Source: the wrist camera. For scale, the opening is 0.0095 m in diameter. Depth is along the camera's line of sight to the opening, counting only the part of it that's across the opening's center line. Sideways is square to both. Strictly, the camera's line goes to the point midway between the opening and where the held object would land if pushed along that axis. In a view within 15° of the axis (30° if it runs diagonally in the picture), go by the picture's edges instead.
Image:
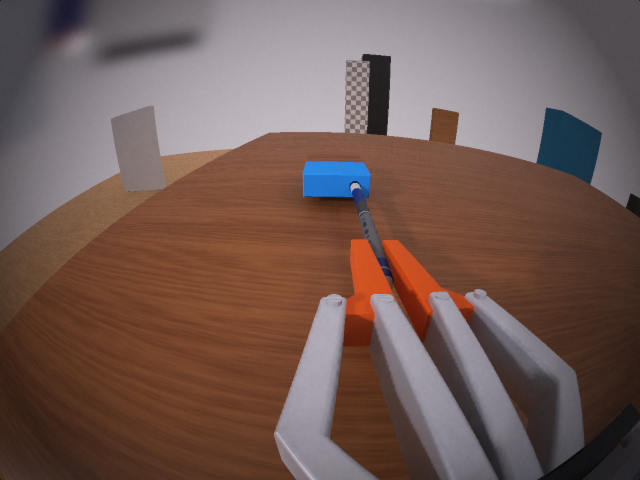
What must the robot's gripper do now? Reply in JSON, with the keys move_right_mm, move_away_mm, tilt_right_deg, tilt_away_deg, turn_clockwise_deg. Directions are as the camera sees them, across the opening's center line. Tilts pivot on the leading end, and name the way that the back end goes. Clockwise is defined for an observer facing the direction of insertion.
{"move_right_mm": 0.1, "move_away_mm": -0.1, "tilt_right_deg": 0, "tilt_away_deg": 0, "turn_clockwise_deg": 0}
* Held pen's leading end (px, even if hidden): (355, 186)
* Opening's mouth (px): (355, 186)
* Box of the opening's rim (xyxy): [349, 181, 360, 191]
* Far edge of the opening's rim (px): (356, 191)
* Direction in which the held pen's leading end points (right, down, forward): [0.02, -0.52, 0.85]
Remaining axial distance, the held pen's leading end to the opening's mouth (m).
Can't tell exactly from this far: roughly 0.0000 to 0.0070 m. A closer look would settle it.
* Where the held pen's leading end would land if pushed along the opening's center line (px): (355, 186)
